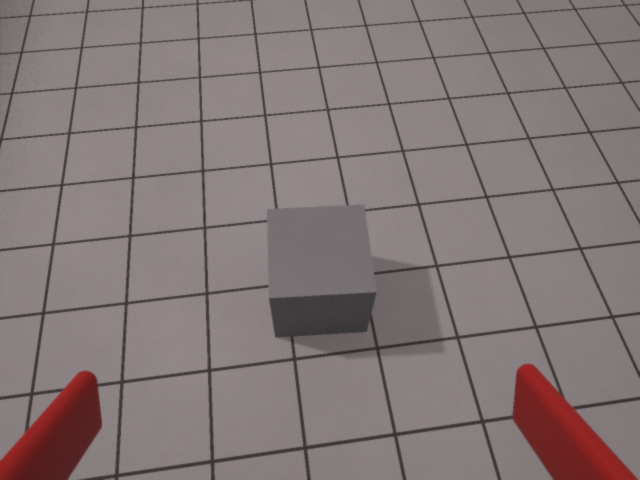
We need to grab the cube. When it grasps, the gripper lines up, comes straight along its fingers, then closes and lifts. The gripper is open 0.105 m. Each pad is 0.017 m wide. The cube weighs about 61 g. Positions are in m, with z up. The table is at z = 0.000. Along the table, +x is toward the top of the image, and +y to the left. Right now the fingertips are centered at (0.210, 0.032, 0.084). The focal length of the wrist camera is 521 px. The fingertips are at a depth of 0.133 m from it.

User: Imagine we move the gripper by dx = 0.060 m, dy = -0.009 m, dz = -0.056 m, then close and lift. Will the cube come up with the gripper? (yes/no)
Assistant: yes

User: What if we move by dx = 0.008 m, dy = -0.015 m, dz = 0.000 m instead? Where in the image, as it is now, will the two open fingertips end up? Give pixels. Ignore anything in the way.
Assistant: (167, 369) and (564, 363)

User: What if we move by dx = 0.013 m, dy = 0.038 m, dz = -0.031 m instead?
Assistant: (23, 383) and (355, 378)

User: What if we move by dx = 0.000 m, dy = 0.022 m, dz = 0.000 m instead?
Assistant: (14, 398) and (427, 391)

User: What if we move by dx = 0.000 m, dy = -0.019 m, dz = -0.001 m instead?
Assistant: (177, 400) and (582, 393)

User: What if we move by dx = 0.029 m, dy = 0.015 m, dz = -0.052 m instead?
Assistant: (126, 357) and (411, 352)

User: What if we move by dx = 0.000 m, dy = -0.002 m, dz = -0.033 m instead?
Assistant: (144, 427) and (482, 421)

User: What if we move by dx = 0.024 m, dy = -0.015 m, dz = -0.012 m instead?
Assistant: (182, 328) and (531, 323)

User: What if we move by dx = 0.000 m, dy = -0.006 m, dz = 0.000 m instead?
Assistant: (124, 399) and (534, 392)
